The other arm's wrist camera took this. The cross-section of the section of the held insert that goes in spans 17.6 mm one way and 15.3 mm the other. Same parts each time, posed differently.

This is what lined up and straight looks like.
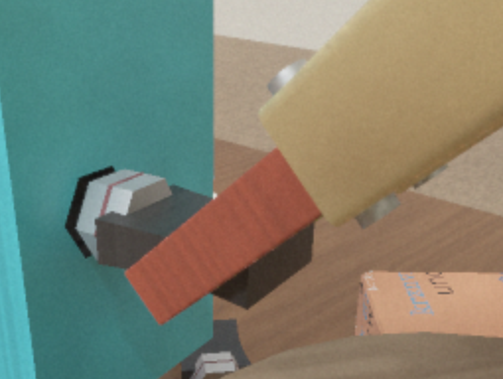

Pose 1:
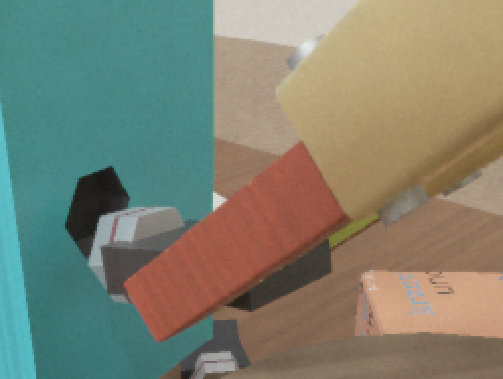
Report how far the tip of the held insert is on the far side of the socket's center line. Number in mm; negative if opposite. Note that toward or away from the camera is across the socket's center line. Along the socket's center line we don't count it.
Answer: -0.7

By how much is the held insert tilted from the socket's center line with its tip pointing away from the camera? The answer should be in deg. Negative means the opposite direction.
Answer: 11.0

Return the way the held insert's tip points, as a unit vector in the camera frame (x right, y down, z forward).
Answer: [-0.80, -0.08, 0.60]
